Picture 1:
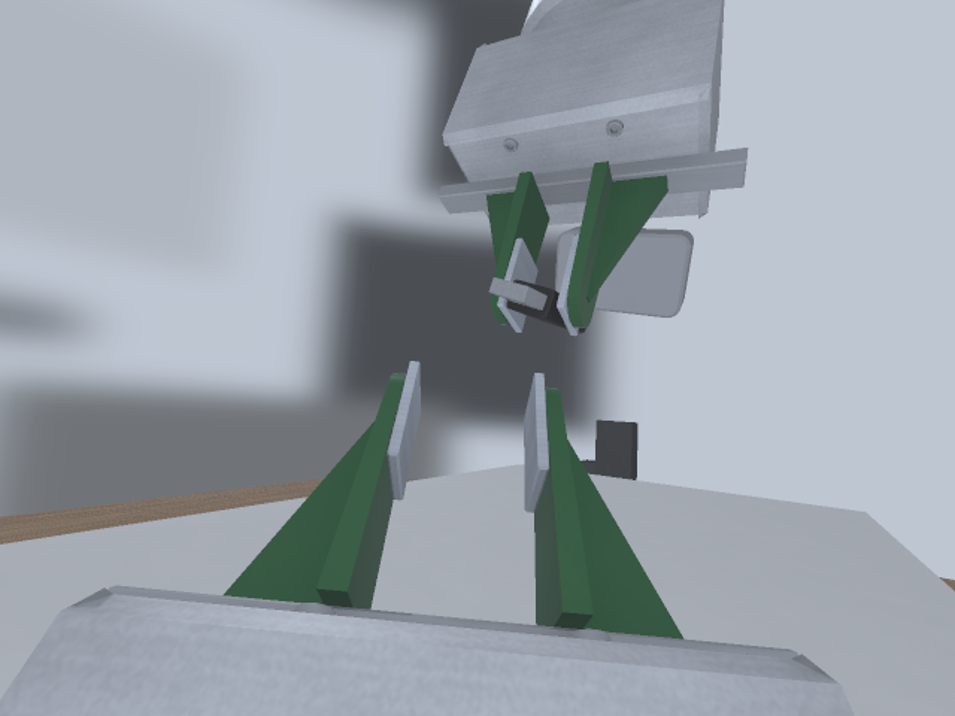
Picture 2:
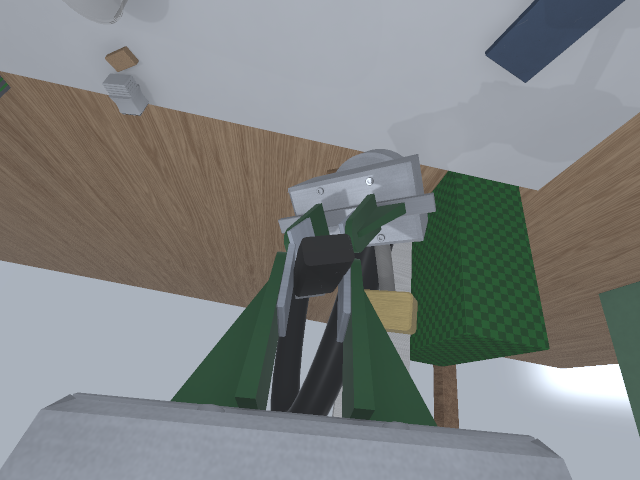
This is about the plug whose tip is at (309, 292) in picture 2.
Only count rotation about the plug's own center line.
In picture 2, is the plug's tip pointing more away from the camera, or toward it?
away
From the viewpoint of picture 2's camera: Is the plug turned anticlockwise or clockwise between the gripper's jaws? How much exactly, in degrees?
anticlockwise, 15°
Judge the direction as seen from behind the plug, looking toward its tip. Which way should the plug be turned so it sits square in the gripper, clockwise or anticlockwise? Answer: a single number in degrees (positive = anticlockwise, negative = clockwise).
-15
